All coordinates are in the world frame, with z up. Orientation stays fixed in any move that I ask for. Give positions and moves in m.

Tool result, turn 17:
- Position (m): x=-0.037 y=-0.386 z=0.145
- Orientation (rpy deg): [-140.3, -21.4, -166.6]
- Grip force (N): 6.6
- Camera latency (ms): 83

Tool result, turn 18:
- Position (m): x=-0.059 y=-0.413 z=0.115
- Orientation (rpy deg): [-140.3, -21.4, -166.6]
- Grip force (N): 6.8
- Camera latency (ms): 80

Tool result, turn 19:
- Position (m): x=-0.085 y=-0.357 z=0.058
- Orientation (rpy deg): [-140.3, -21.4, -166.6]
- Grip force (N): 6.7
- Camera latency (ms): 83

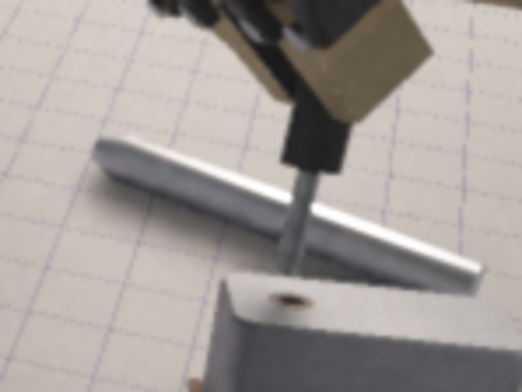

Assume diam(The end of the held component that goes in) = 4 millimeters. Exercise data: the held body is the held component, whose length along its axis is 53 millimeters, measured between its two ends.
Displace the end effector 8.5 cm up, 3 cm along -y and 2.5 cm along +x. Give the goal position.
x=-0.060 y=-0.387 z=0.143

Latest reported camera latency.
83 ms
